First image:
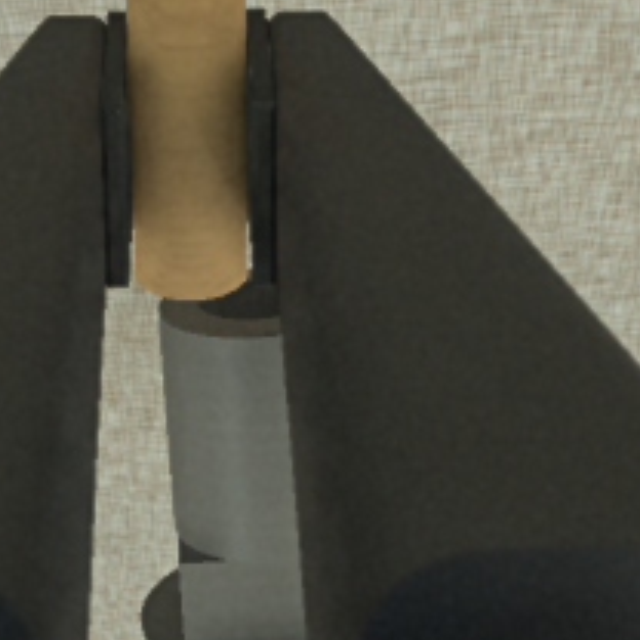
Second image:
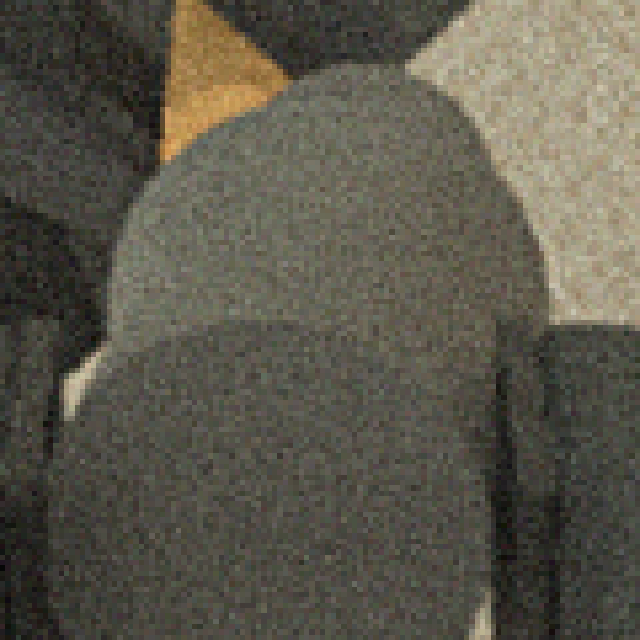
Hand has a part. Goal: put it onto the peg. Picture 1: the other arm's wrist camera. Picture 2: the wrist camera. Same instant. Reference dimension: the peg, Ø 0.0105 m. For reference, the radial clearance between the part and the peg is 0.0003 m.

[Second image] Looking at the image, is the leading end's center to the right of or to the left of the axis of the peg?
right
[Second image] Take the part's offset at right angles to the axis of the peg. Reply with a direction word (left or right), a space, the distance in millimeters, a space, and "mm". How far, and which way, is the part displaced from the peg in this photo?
right 9 mm
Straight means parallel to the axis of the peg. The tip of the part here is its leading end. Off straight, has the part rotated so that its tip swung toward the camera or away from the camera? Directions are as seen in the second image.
Away from the camera
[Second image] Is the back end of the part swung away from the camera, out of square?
No
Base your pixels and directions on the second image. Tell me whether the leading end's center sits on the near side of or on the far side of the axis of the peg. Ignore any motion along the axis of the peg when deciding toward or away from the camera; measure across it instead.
far side
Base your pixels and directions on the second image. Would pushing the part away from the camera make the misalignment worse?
Yes
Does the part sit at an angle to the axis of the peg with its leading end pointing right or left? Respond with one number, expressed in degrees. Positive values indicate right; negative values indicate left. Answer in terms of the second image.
5.2
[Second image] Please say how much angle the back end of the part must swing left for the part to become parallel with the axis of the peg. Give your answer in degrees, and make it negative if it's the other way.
-5.2
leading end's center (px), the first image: (255, 299)
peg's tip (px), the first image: (191, 271)
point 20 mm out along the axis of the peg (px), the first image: (194, 454)
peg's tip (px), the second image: (234, 152)
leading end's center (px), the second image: (363, 194)
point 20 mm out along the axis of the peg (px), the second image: (230, 261)
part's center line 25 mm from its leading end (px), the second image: (337, 282)
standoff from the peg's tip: 7 mm
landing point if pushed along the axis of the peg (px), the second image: (360, 157)
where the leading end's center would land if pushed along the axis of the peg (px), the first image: (254, 234)
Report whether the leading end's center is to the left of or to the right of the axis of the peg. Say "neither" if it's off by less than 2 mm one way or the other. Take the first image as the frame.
right
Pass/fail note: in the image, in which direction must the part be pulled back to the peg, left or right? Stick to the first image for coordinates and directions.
Left
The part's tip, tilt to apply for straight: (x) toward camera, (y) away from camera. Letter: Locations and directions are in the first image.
x
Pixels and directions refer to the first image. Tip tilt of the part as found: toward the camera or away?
As found, the tip is tilted 10.5° away from the camera.
